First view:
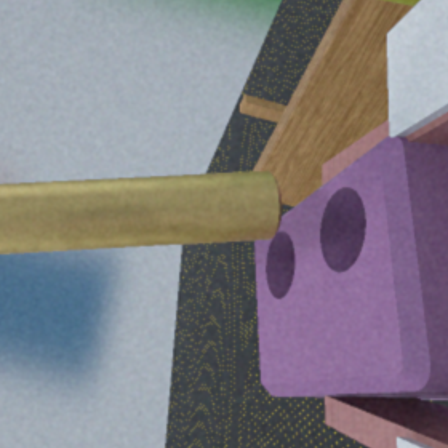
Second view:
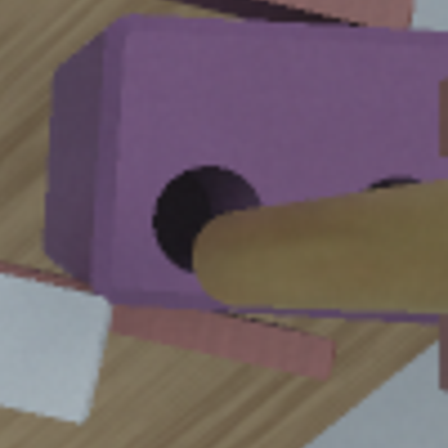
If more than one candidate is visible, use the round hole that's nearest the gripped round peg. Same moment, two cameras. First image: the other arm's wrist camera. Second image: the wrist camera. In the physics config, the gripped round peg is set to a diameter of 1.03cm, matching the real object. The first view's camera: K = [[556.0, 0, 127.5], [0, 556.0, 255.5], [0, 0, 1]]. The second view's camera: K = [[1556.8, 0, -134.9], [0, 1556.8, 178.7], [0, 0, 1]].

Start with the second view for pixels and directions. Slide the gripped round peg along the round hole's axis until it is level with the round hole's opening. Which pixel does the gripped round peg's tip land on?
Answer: [220, 254]

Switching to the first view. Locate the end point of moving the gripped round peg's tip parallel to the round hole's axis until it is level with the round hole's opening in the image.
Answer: [334, 209]

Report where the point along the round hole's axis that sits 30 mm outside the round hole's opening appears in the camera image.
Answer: [143, 215]

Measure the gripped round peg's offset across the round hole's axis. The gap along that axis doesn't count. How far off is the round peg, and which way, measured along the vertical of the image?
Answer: 3 mm toward the top

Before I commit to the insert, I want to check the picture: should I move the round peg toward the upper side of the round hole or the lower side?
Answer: Move it toward the lower side in the picture.

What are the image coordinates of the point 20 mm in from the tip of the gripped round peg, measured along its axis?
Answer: [139, 212]

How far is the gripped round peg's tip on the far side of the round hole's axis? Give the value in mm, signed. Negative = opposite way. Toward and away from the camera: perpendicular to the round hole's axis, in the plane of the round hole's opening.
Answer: +3

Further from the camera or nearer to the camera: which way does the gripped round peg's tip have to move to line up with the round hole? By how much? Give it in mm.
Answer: 3 mm nearer

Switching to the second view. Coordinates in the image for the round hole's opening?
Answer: [208, 221]

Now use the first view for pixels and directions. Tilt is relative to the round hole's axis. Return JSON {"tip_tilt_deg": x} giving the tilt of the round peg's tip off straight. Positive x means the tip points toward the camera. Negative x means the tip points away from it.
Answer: {"tip_tilt_deg": 5.1}

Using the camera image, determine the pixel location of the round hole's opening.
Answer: [341, 229]

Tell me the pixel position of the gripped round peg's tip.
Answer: [272, 205]

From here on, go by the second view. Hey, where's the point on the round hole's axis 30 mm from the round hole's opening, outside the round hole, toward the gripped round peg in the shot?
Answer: [264, 231]

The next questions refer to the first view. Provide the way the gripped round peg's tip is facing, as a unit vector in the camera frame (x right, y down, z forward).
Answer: [1.00, -0.06, 0.05]

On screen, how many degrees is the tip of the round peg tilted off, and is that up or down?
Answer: 7.1°, up

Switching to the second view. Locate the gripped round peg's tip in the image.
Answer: [237, 259]

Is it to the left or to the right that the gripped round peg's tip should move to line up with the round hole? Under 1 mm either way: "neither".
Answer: left

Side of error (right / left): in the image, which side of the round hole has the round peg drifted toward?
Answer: Right
